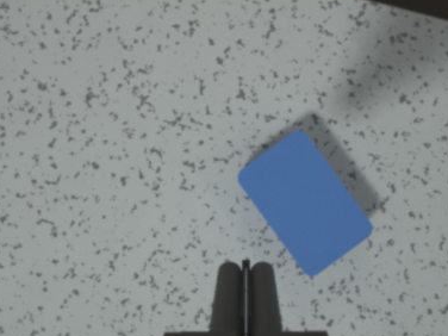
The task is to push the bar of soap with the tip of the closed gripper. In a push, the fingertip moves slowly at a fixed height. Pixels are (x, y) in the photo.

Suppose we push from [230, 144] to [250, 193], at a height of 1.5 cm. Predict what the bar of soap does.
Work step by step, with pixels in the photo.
In the photo, it goes mostly down.
The center of mass is at [302, 201].
The push's line passes left of the center of mass.
Pushing down, left of the center of mass, turns it counterclockwise.
Answer: It slides, and turns counterclockwise by about 20° (seen from above).
